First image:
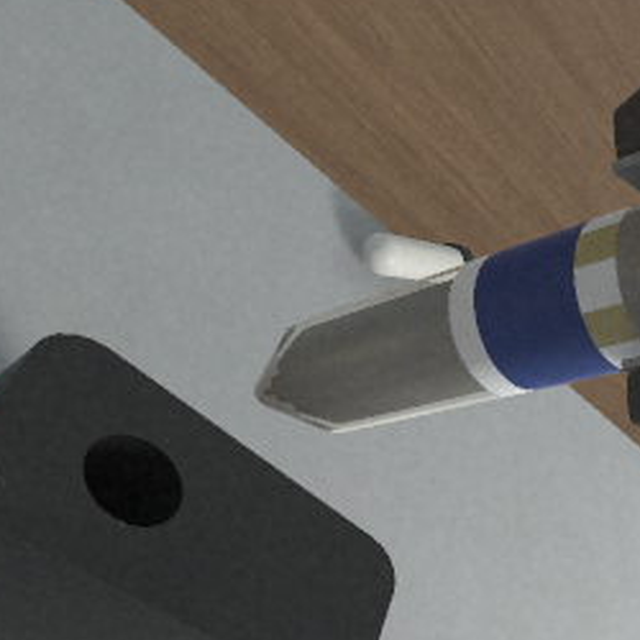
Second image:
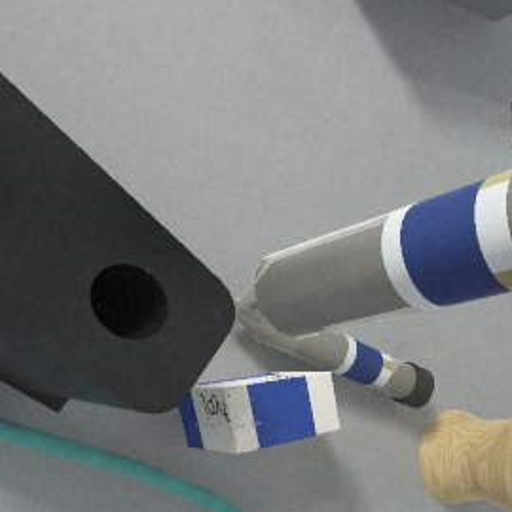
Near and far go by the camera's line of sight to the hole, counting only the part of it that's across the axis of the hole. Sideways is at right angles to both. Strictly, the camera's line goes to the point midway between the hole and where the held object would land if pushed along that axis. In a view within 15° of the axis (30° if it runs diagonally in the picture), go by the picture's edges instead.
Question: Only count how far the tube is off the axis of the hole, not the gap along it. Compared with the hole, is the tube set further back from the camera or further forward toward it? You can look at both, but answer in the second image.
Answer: Further back
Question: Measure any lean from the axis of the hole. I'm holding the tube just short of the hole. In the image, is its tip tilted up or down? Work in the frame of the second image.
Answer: Down
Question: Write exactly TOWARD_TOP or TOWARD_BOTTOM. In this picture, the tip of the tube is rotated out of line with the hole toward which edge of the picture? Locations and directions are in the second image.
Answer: TOWARD_BOTTOM
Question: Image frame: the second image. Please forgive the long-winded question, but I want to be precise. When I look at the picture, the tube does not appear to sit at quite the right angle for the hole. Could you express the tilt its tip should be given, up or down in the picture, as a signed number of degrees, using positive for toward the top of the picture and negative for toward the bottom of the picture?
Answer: +10°
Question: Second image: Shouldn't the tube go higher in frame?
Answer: Yes
